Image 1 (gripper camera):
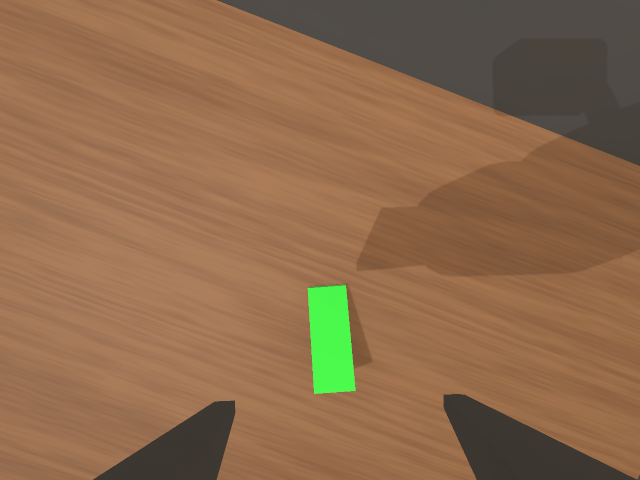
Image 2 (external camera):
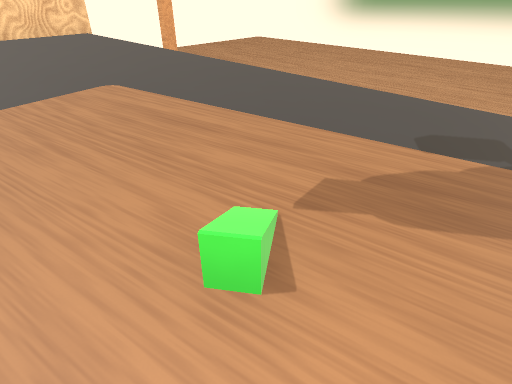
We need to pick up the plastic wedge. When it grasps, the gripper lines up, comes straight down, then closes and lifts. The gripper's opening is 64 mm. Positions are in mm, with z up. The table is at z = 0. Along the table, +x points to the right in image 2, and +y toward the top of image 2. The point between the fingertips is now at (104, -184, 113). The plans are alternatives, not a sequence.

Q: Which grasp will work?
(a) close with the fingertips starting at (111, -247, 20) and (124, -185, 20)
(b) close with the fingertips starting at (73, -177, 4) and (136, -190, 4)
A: (b)

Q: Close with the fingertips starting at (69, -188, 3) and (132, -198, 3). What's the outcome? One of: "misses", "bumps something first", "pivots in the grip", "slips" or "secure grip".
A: secure grip

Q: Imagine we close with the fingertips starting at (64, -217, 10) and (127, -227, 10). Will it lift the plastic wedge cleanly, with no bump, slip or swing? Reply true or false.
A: true

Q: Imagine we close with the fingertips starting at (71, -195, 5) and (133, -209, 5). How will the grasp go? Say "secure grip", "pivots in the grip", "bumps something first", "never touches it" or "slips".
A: secure grip

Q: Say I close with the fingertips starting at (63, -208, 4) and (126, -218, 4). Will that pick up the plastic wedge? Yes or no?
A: Yes
